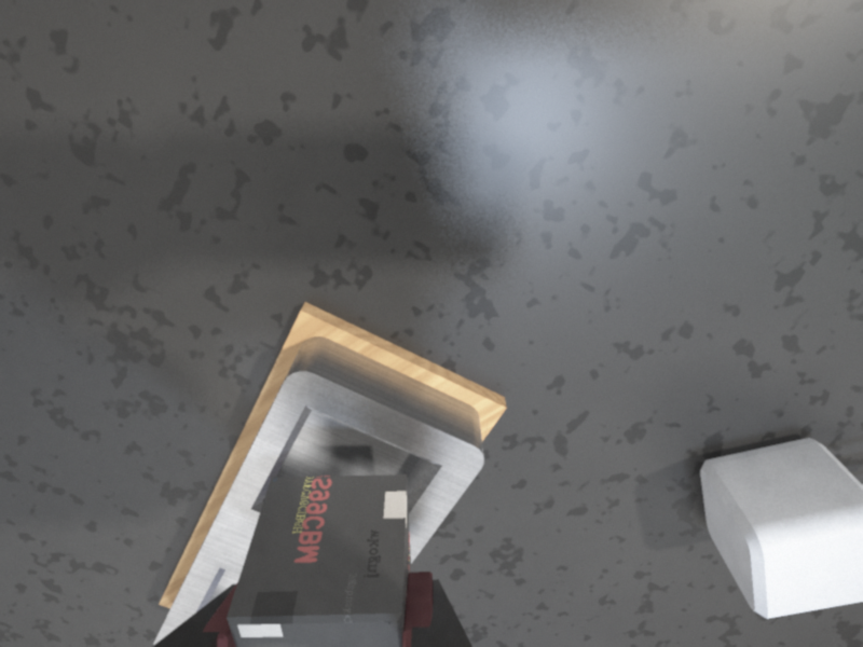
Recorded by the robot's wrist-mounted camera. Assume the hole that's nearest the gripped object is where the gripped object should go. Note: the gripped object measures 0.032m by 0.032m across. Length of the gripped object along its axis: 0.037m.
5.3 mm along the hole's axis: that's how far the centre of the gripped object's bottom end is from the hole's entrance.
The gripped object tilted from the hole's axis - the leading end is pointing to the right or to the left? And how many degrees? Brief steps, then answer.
Leading end at (345, 520)
30 mm back along its center line: (328, 635)
If it were straight, that would be at (323, 629)
The difference has a component of 6.1 px to the right
At about 4.89 px/mm, that's 6.1 / 4.89 = 1.2 mm
Its rear end leans asin(1.2 / 30) = 2° that way, so its leading end points to the left
=> 2 degrees left
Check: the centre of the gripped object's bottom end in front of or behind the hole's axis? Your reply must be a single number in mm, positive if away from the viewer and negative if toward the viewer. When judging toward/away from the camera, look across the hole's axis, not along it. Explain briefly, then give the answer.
Leading end at (345, 520), hole at (344, 487)
Gap along the axis ≈ 5.3 mm
Pushed straight in, it lands at (348, 504)
Its miss has a component of 16.0 px away from the viewer
Scale that way ≈ 2.96 px/mm
Offset = 16.0 / 2.96 = 5.4 mm
=> +5.4
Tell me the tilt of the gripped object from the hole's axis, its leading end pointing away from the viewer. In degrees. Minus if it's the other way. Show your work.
If it were straight, the gripped object would be seen about 46° from end-on
It's seen about 49° from end-on
Its rear end leans 49 - 46 = 3° away from the viewer, so its leading end points toward the viewer
=> -3
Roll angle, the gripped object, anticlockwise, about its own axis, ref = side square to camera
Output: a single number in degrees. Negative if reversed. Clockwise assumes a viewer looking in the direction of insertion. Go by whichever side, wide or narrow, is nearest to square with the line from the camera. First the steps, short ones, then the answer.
Across its leading end, its midline runs from (285, 521) to (405, 518)
Square to the camera, that would run from (285, 513) to (404, 526)
So it's rolled about 11° anticlockwise
=> +11
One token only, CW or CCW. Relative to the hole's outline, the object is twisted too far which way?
CCW
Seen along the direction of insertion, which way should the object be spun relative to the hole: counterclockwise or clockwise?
It should be spun clockwise.
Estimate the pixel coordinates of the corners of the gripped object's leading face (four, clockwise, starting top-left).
(276, 477), (402, 474), (407, 558), (293, 561)
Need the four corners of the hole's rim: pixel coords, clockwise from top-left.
(310, 415), (431, 468), (374, 551), (260, 506)
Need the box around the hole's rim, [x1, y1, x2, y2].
[260, 415, 431, 551]
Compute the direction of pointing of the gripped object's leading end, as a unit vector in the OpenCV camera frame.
[-0.02, -0.49, 0.87]
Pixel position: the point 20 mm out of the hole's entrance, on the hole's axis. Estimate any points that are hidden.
(330, 549)
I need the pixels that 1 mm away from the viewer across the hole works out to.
3.0
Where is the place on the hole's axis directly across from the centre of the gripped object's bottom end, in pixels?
(341, 502)
